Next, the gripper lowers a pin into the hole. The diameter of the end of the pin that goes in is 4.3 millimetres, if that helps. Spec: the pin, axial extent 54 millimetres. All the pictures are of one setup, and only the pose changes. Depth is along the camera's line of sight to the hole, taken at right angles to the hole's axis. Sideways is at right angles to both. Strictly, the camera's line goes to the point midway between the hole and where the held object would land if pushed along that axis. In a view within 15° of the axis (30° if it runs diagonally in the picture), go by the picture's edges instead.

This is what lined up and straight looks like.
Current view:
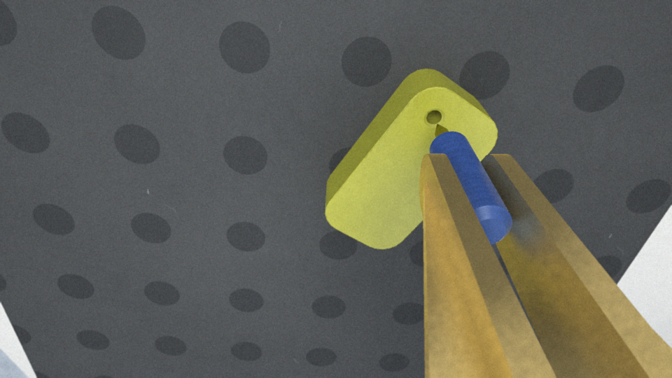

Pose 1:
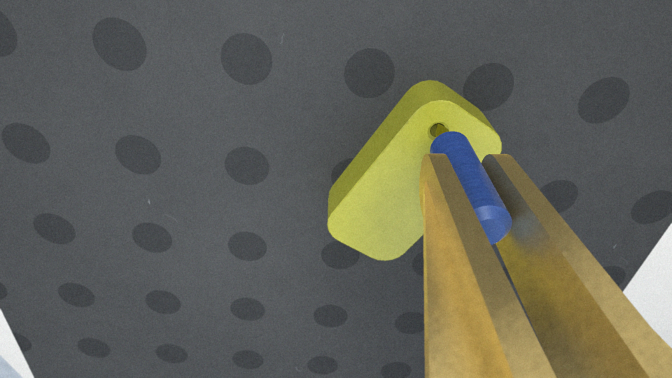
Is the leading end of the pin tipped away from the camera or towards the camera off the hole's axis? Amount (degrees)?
0°
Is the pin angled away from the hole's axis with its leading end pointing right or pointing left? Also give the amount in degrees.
0°

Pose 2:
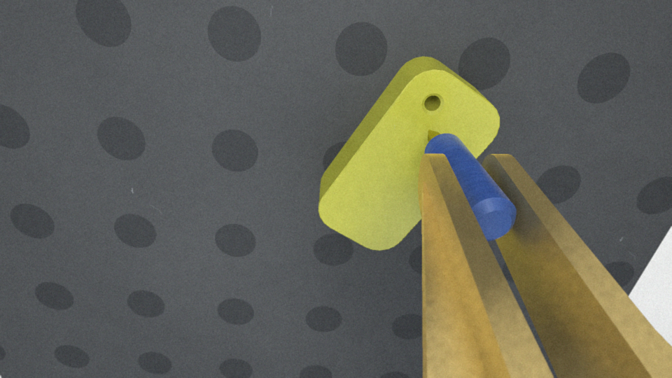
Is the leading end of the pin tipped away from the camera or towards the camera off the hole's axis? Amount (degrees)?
Towards, 2°
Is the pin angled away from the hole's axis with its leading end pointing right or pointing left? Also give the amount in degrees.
Left, 3°
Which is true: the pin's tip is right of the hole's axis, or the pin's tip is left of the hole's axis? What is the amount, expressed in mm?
Left, 5.0 mm

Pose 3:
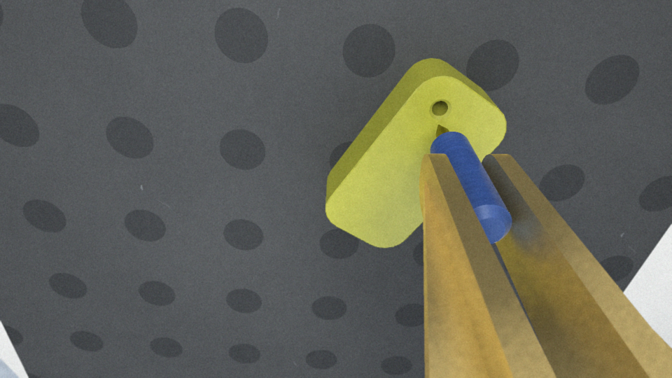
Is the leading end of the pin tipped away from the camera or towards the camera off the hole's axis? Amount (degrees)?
0°
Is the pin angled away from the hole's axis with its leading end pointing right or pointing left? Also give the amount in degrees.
0°
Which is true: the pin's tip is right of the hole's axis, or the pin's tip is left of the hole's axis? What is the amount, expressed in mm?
Left, 2.6 mm

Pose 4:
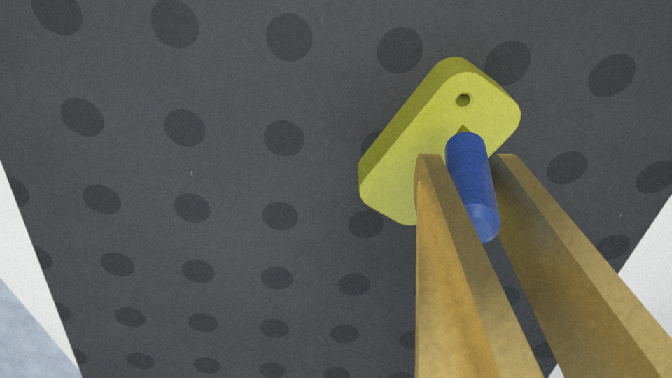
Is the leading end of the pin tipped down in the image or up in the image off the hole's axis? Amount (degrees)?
0°
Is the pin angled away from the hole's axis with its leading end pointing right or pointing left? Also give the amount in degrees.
Right, 11°
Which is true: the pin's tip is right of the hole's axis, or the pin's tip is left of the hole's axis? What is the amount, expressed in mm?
Left, 6.0 mm

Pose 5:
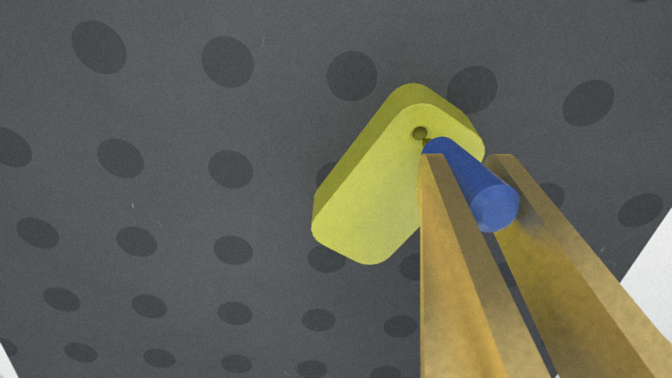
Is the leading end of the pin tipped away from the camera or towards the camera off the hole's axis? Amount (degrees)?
Away, 7°
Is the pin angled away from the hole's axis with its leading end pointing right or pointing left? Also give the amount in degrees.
Left, 10°
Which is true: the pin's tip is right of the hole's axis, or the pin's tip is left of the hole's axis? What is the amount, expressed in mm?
Right, 0.4 mm
